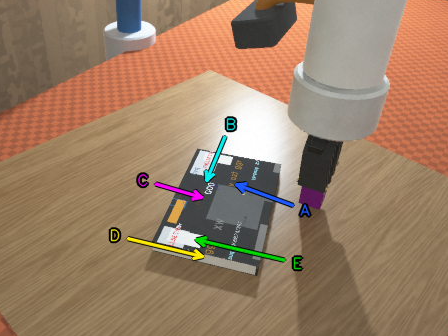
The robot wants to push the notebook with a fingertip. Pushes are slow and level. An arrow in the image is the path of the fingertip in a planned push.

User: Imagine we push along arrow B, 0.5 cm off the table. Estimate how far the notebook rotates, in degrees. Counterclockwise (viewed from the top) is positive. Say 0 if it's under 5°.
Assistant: 9

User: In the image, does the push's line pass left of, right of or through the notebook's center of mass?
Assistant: Left of it

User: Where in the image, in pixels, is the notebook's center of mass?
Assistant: [222, 203]

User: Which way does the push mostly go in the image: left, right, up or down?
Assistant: down

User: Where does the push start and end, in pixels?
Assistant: From [224, 137] to [206, 180]
